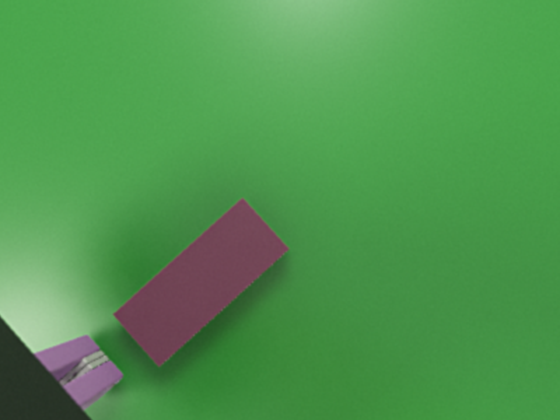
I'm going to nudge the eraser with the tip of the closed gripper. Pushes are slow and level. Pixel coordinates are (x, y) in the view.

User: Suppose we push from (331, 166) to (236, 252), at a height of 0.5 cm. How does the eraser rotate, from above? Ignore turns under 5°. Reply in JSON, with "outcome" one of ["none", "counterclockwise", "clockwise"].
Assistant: {"outcome": "none"}
